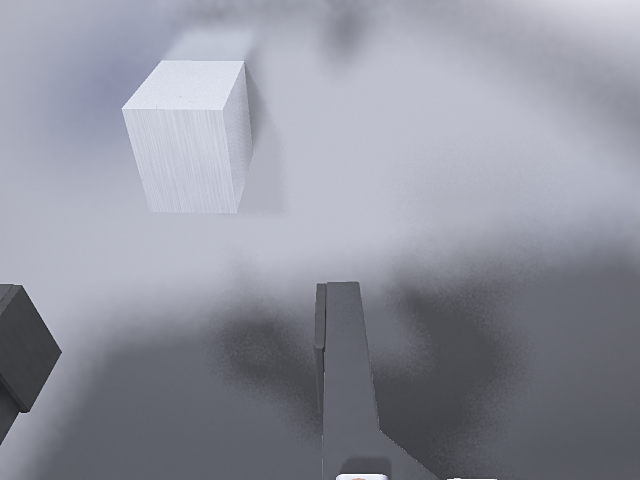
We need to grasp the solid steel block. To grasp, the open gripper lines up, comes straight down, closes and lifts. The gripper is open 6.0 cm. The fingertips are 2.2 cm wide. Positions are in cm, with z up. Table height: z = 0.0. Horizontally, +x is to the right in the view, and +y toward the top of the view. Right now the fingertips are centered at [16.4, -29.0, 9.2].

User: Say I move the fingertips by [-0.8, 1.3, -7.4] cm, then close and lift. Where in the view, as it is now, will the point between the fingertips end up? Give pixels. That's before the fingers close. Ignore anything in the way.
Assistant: [205, 115]

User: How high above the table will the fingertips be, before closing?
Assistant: 1.8 cm

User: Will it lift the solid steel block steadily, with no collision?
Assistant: Yes.

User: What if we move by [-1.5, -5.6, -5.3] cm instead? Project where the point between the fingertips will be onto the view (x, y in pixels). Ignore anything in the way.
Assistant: [204, 310]

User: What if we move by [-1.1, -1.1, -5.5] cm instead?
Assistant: [195, 211]
